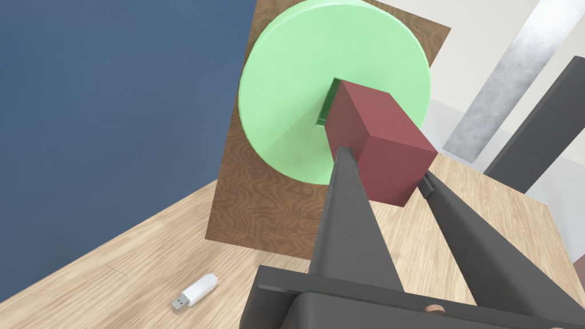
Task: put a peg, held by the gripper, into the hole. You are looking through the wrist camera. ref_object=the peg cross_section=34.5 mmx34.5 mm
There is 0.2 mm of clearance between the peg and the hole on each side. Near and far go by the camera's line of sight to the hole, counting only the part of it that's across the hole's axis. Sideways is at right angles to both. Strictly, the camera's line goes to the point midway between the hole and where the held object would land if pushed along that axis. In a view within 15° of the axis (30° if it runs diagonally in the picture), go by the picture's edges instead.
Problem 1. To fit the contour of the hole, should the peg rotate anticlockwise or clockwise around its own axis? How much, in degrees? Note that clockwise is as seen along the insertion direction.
Clockwise, 1°
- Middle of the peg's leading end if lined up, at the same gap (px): [348, 110]
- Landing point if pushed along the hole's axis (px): [355, 108]
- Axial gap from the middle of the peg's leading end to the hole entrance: 2 mm
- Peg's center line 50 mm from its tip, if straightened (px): [372, 145]
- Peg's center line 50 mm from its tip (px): [374, 145]
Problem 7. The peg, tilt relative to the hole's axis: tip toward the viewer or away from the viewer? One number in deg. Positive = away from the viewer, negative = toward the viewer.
-1
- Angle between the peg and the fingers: 2°
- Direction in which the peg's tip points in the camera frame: [-0.03, -0.55, 0.84]
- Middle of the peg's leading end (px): [355, 109]
